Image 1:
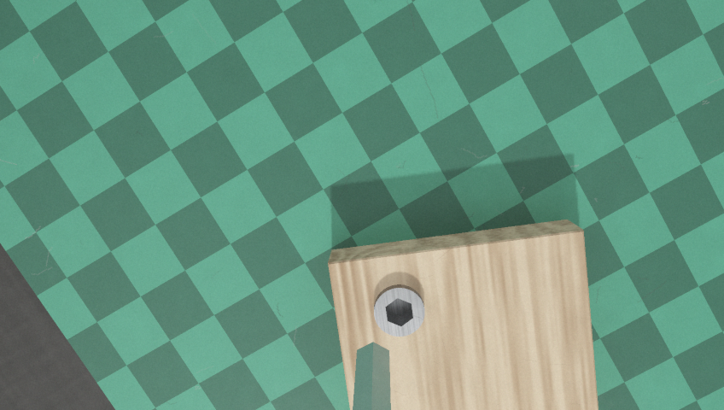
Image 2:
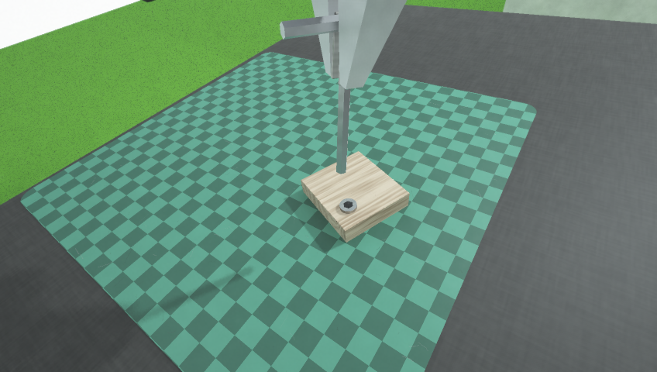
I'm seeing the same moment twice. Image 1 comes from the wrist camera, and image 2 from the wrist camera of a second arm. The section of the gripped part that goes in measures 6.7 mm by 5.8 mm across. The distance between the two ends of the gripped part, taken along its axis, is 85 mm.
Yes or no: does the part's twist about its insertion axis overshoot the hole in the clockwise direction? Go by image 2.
Yes

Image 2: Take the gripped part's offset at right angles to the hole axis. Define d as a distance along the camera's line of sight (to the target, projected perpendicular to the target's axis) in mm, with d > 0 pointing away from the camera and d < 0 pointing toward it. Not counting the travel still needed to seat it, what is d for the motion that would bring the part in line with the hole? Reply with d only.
7.6

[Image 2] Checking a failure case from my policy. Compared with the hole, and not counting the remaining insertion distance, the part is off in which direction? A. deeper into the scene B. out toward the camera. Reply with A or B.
B

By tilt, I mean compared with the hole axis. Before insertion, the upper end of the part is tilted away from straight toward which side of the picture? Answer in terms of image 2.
Right

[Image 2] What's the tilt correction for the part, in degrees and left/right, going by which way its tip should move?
6° right

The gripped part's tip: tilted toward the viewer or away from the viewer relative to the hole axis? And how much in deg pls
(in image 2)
2 degrees toward

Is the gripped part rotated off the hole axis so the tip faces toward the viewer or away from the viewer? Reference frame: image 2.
toward

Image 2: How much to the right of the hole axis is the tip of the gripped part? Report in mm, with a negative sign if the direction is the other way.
-2.5

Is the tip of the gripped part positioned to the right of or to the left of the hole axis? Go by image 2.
left
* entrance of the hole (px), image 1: (399, 312)
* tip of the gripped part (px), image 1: (373, 357)
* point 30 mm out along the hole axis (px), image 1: (404, 363)
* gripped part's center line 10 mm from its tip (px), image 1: (372, 388)
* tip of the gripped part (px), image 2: (341, 171)
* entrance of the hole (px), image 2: (348, 204)
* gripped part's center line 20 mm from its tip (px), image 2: (342, 143)
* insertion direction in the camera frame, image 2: [0.11, 0.70, 0.70]
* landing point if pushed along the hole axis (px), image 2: (345, 213)
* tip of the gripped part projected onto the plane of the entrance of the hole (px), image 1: (374, 291)
